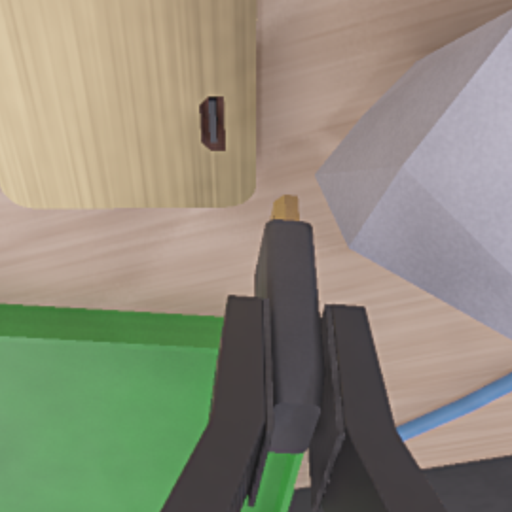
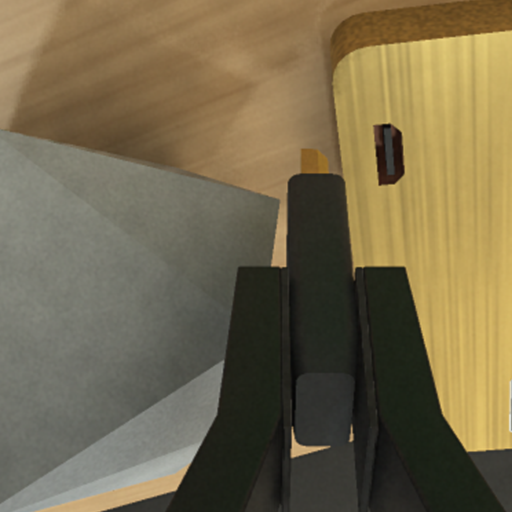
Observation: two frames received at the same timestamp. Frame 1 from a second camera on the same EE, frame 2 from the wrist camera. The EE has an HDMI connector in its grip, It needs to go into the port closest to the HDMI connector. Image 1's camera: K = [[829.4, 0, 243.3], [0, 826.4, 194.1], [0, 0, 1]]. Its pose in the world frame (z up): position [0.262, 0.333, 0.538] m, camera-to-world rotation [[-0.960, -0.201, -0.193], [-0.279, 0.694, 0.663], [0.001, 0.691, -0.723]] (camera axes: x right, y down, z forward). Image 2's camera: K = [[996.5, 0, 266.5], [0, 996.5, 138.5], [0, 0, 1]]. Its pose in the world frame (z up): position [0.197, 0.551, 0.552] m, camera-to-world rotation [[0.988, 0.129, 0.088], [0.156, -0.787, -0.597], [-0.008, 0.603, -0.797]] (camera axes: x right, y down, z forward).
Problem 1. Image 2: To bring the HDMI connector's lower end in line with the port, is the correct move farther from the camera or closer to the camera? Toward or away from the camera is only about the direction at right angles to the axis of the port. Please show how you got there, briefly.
Image 2: leading end at [313, 180], port at [389, 154]
Image 1: leading end at [281, 218], port at [212, 124]
Let g be the gap along the axis, d the offset away from image 2's camera, and s the offset to the right in image 2
s ≈ -14.0 mm
In image 2 it looks 2.5 mm out along the axis: 0.62 g + 0.78 d + 0.05 s = 2.5
In image 1 it looks 18.3 mm out along the axis: 0.63 g - 0.78 d + 0.05 s = 18.3
Solving: g = 17.8 mm, d = -10.0 mm
=> Farther
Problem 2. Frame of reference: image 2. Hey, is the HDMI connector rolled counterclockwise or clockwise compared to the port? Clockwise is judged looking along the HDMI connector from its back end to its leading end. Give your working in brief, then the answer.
Across its leading end, its midline runs from [300, 180] to [326, 180]
Matched to the port, that would run from [300, 182] to [326, 179]
So it's rolled about 8° clockwise
=> Clockwise
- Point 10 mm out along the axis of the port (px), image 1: [211, 155]
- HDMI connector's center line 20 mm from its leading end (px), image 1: [284, 295]
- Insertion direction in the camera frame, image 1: [0.00, -0.69, 0.72]
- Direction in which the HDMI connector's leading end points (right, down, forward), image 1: [0.00, -0.69, 0.72]
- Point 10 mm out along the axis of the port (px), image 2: [394, 188]
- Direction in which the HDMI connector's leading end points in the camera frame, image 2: [0.01, -0.60, 0.80]
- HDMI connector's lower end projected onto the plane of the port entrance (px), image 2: [310, 119]
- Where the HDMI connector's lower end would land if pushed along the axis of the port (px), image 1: [278, 160]
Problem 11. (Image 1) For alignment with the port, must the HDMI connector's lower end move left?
Yes
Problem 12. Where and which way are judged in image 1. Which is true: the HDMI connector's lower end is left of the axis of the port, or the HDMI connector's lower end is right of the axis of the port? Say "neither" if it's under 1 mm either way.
Right
